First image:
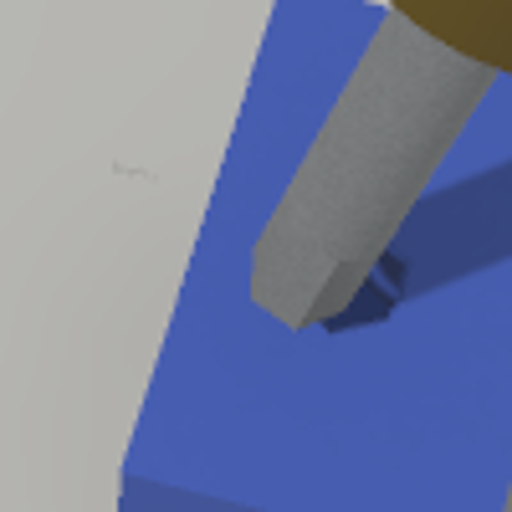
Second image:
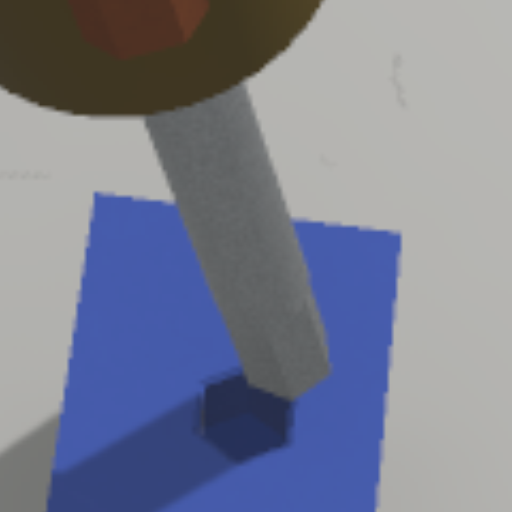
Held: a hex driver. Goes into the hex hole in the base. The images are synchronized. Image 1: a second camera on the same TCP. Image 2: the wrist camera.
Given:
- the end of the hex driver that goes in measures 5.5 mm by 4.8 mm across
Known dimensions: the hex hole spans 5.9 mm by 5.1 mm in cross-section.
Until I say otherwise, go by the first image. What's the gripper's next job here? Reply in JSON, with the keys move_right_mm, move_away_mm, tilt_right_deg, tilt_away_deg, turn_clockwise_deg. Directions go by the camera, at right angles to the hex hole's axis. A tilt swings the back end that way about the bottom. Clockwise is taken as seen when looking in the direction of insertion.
{"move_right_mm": 2.6, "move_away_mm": 2.0, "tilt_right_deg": -10, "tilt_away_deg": 1, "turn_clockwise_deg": 12}
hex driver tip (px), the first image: [297, 280]
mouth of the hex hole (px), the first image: [349, 276]
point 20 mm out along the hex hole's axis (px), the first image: [376, 104]
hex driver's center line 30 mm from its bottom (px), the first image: [447, 35]
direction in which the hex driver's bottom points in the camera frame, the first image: [-0.31, 0.50, 0.81]
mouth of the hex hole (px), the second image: [244, 413]
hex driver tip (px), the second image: [288, 359]
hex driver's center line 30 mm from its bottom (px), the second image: [198, 112]
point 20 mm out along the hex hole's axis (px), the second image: [247, 266]
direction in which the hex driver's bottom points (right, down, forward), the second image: [0.30, 0.59, 0.75]
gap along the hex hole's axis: 0.32 cm
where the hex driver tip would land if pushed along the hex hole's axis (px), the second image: [287, 382]
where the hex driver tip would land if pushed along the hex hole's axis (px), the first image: [294, 306]
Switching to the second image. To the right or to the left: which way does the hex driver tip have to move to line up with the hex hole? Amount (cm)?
left, 0.24 cm
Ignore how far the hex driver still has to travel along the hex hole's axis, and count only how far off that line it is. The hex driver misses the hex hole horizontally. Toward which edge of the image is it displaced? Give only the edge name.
right
